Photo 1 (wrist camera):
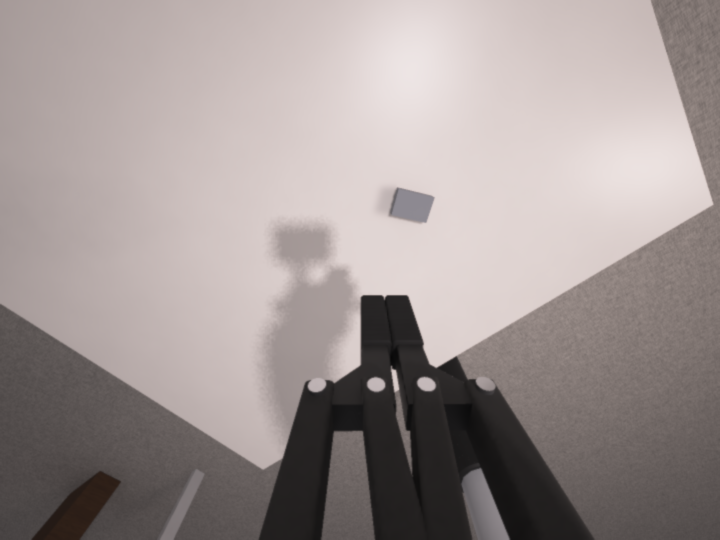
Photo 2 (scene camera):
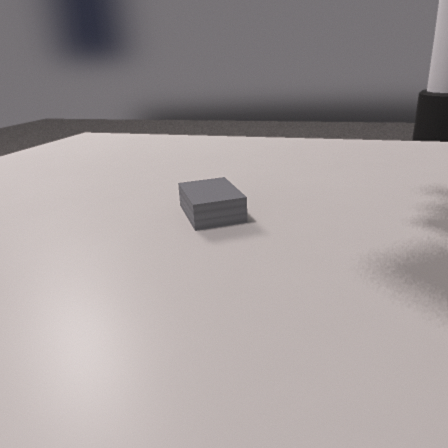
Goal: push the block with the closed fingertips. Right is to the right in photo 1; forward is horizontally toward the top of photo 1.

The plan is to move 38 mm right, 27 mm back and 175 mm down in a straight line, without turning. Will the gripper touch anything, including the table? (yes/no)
no
